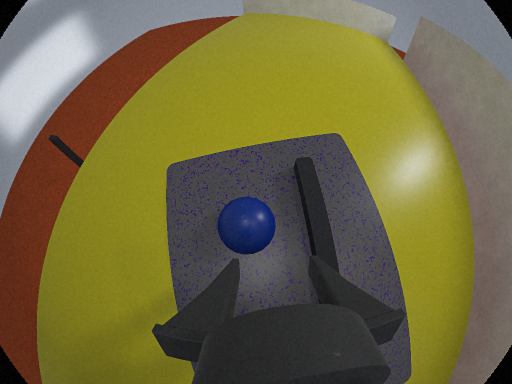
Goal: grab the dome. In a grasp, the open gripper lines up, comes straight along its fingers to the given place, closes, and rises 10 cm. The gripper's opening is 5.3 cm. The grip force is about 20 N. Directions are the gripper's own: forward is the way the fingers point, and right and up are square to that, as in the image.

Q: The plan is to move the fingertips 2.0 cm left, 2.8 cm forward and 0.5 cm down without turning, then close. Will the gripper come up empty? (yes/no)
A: yes

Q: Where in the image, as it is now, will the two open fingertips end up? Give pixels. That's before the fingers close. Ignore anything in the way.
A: (220, 254) and (279, 254)
